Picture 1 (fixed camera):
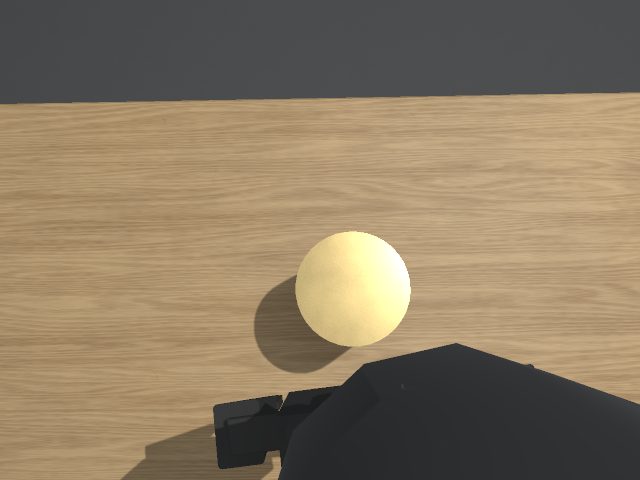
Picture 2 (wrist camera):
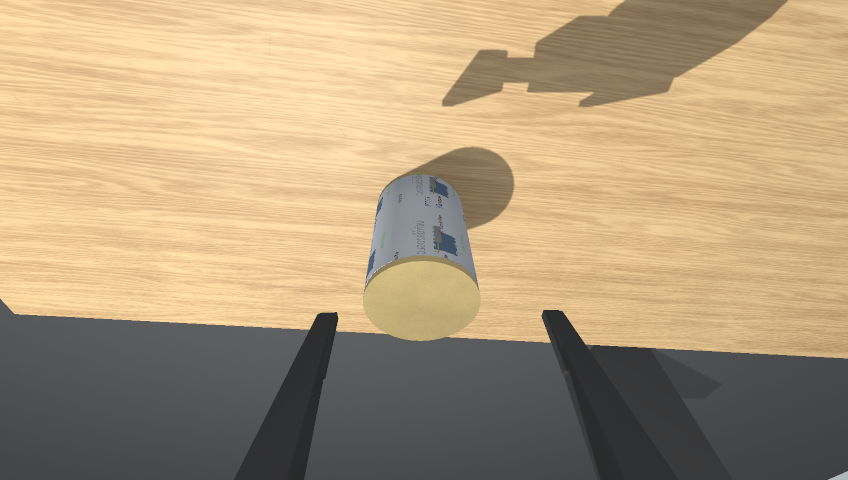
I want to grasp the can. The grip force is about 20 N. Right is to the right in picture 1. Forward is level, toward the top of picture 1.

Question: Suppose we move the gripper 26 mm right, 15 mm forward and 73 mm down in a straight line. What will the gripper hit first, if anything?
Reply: Nothing
